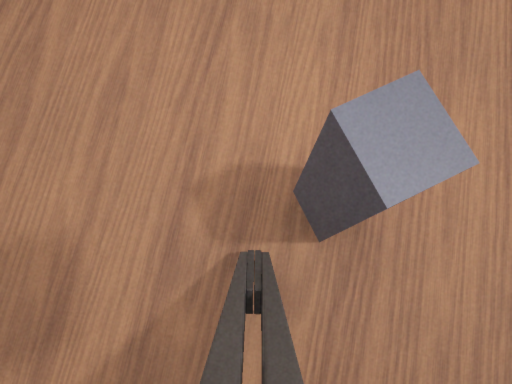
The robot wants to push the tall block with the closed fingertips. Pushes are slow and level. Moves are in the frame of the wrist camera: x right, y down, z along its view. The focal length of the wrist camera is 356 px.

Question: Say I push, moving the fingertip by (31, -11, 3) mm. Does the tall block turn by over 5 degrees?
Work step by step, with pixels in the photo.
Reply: The push goes from (254, 260) to (335, 230).
In the photo, it goes mostly right.
The center of mass is at (354, 182). Projected to the push's height, it's at (332, 202).
The push's line passes below the center of mass.
Pushing right, below the center of mass, turns it counterclockwise.
Answer: Yes.

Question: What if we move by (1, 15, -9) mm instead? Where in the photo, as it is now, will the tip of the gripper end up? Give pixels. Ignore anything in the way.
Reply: (257, 307)

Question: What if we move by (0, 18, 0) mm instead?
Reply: (254, 309)
